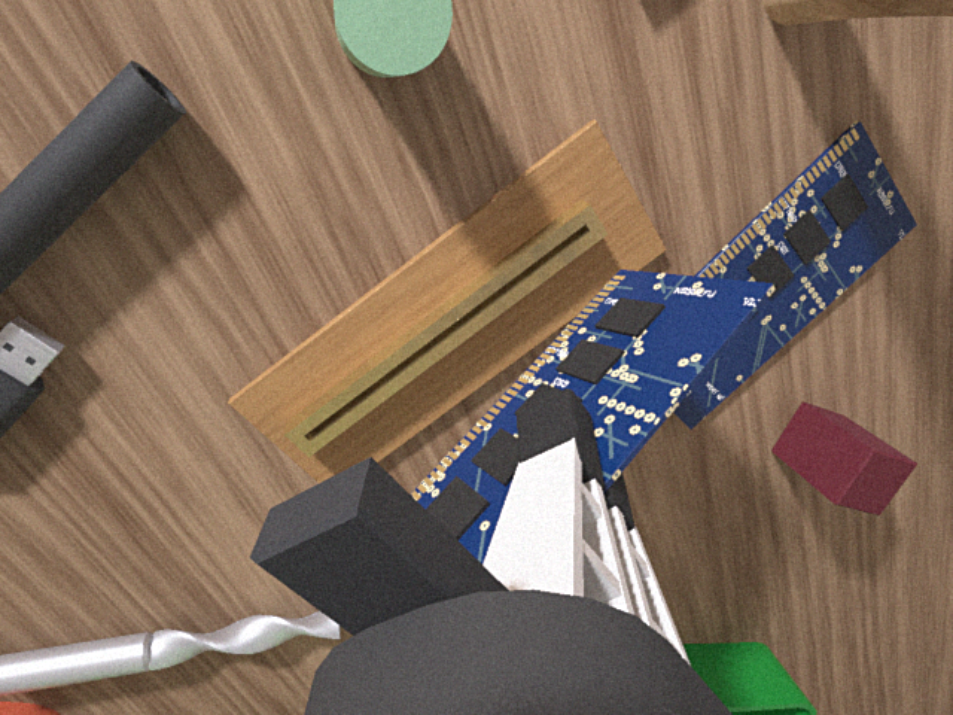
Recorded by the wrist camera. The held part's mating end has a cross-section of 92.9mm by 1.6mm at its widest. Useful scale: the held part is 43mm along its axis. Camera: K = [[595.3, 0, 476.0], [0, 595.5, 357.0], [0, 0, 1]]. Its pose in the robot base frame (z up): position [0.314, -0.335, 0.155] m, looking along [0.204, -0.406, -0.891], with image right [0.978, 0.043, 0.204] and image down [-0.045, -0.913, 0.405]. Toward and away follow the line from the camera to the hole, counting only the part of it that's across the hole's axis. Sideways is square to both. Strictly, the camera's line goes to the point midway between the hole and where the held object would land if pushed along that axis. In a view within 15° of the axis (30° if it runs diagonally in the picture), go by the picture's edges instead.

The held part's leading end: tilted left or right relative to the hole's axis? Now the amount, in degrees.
20° left
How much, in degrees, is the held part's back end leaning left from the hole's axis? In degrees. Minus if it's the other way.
-20
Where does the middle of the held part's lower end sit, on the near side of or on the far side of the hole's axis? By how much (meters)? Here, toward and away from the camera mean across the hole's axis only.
0.011 m to the far side
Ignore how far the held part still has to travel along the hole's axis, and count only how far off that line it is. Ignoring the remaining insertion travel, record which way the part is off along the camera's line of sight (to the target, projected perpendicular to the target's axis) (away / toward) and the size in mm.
Away, 11 mm
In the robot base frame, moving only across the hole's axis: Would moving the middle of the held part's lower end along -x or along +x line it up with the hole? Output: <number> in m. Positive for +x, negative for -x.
-0.009
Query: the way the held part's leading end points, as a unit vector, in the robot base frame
[-0.29, -0.19, -0.94]
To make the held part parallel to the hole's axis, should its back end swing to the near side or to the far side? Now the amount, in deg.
4° to the far side
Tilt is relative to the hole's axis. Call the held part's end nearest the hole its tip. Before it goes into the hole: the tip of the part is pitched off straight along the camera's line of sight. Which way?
Away from the lens
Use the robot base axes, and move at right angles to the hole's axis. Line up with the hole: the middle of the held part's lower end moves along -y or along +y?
+y
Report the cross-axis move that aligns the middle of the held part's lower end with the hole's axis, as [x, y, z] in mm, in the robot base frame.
[-9.3, 7.3, 0.0]
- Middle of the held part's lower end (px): (498, 403)
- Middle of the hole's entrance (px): (443, 336)
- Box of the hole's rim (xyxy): [307, 227, 585, 438]
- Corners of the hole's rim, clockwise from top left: (307, 432), (581, 227), (585, 235), (314, 438)
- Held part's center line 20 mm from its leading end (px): (548, 427)
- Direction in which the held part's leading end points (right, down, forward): [-0.48, -0.19, 0.86]
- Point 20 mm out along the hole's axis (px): (457, 367)
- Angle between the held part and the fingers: 37°
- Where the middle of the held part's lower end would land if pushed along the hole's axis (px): (477, 359)
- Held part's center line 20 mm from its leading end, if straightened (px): (521, 448)
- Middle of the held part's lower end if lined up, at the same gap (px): (460, 377)
